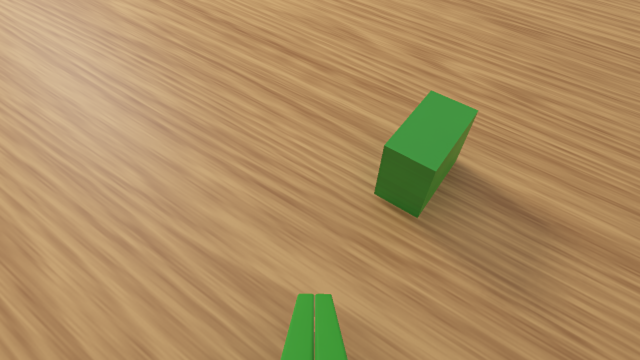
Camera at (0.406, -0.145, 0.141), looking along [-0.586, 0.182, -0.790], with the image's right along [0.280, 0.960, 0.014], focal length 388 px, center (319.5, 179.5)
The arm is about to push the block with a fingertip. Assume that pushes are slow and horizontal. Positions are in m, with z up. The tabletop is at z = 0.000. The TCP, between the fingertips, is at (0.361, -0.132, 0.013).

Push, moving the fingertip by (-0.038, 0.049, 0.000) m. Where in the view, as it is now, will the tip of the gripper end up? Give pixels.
(404, 183)

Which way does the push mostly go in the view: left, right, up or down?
up

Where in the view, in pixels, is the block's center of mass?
(424, 153)

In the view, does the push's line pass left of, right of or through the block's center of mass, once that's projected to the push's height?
Through it

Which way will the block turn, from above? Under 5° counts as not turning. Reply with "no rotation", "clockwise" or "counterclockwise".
no rotation
